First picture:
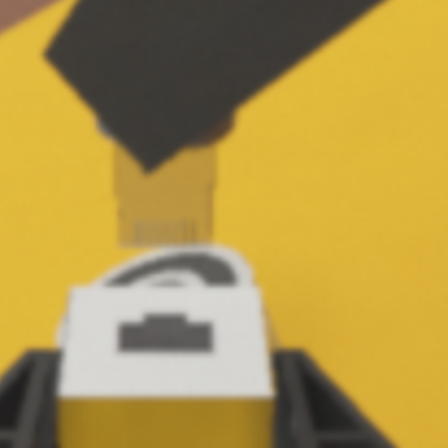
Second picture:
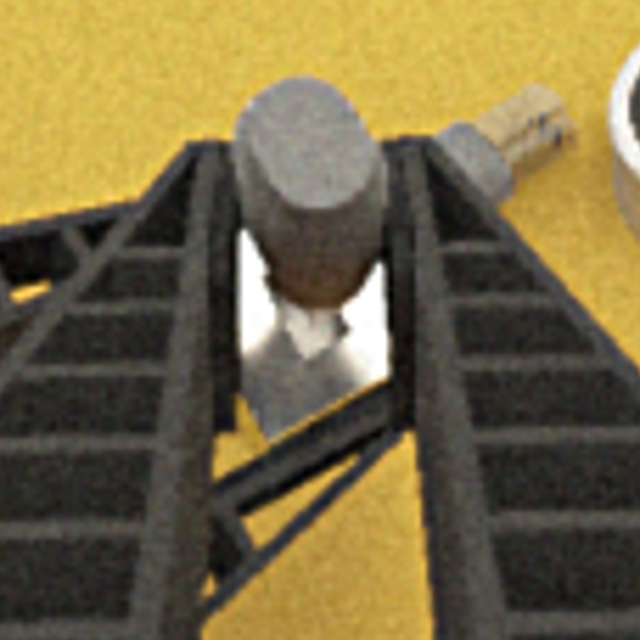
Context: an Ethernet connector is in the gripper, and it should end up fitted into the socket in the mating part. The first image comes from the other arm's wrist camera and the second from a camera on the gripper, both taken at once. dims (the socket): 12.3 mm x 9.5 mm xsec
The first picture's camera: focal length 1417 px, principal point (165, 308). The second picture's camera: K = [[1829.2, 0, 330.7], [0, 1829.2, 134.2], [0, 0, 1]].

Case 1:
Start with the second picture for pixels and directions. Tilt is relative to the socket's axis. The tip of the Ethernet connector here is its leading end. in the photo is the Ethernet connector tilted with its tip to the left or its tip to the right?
right
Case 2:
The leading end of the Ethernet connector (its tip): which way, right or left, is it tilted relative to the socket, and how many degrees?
Right, 3.8°
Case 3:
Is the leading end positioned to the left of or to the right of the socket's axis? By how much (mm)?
0 mm
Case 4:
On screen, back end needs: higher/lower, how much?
Higher, 2.3°
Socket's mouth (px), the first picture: (165, 336)
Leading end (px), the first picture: (164, 233)
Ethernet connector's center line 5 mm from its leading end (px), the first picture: (165, 198)
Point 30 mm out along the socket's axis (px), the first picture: (166, 121)
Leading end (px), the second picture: (312, 272)
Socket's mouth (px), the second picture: (305, 304)
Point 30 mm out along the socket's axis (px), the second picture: (321, 238)
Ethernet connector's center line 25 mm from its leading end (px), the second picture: (311, 219)
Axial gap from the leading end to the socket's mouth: 15 mm
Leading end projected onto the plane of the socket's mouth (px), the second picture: (304, 303)
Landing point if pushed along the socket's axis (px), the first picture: (164, 336)
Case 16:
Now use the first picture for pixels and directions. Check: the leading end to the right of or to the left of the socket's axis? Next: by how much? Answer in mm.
0 mm
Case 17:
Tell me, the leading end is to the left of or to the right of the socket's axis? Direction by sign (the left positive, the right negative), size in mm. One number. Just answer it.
0
